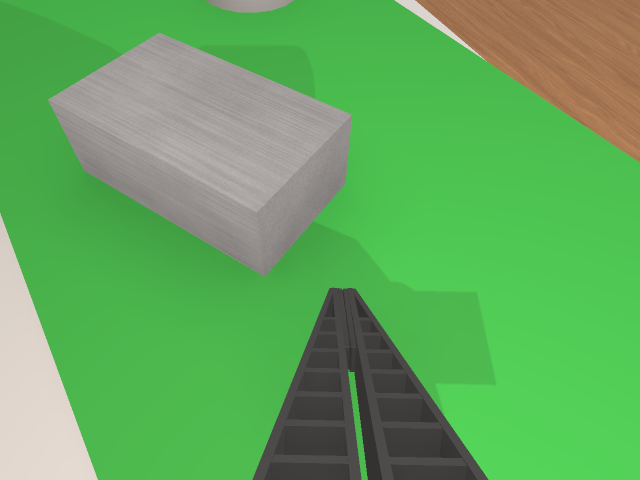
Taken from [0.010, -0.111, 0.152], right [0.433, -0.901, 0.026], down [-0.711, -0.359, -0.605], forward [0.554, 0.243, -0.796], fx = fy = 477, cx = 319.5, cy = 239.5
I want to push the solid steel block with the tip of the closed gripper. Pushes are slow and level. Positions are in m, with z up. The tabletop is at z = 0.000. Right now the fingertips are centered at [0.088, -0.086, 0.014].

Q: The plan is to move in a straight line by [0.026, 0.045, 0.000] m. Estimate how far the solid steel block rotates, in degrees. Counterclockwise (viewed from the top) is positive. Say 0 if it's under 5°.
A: 0
